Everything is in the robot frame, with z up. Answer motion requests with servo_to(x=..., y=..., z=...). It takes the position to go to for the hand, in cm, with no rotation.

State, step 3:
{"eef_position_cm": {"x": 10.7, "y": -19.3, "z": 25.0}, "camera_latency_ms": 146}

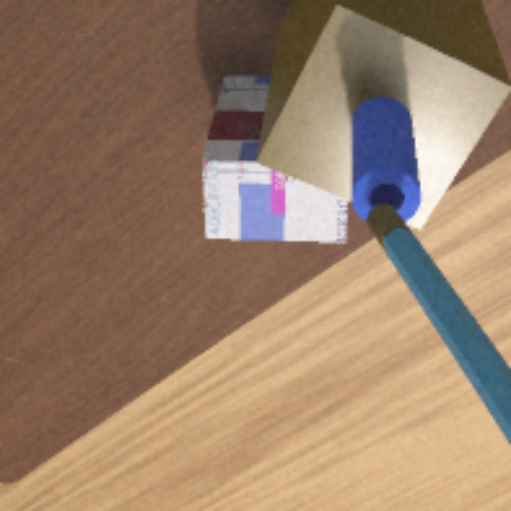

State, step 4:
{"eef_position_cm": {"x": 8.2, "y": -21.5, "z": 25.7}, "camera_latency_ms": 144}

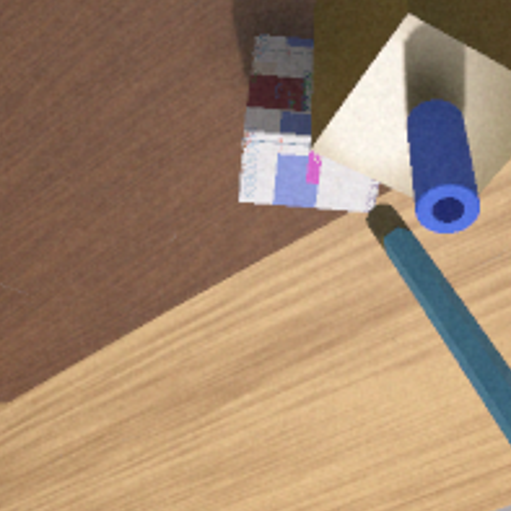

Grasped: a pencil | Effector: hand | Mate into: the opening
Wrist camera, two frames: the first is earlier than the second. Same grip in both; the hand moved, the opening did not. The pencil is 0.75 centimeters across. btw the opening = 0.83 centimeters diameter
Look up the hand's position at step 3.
{"x": 10.7, "y": -19.3, "z": 25.0}
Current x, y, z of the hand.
{"x": 8.2, "y": -21.5, "z": 25.7}
